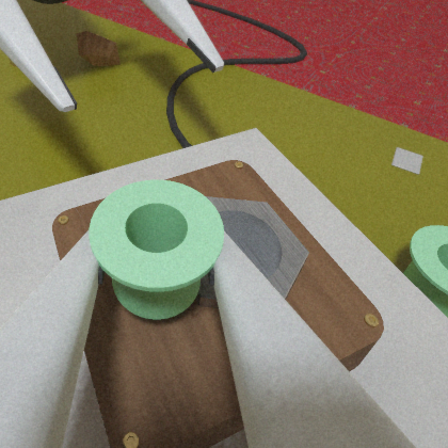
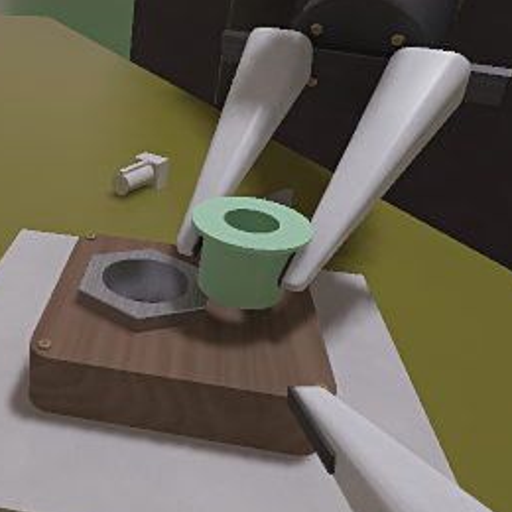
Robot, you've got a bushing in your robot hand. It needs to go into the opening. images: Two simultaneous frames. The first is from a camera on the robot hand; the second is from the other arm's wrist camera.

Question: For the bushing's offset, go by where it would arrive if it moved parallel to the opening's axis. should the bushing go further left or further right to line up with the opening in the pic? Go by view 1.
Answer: further right
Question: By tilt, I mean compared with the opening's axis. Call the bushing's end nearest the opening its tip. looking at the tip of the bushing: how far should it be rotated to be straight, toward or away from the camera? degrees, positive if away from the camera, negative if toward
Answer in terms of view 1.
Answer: +2°
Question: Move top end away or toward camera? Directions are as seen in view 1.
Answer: toward
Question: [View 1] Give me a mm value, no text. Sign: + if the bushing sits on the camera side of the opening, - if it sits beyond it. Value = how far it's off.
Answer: 20.5
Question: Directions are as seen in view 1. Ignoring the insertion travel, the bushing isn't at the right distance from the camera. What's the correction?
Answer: Move it farther from the camera.
